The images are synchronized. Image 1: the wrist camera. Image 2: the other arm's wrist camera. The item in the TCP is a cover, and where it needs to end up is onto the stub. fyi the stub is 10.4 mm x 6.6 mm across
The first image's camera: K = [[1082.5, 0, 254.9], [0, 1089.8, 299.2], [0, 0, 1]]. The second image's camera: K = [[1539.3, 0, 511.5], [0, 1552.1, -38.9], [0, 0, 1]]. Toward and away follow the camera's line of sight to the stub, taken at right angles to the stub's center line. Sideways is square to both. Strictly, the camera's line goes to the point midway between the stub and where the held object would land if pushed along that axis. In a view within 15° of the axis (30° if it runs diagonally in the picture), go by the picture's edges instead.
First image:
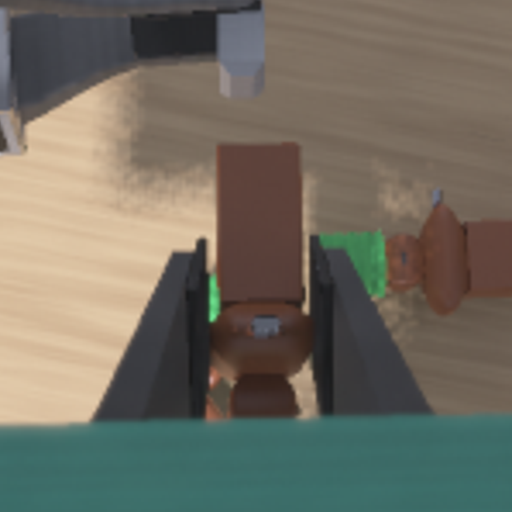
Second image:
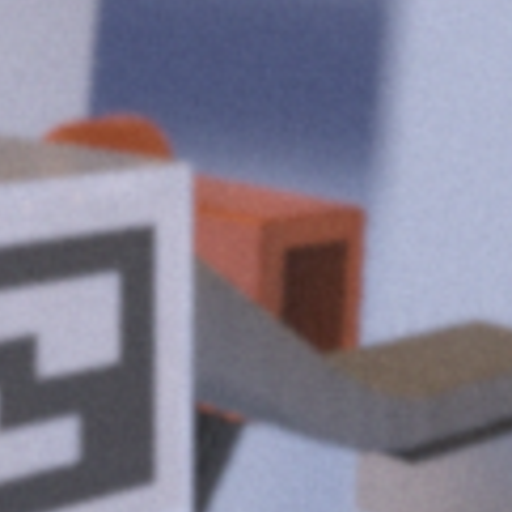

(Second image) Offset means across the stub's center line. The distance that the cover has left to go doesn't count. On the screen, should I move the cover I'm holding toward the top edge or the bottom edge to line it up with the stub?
bottom
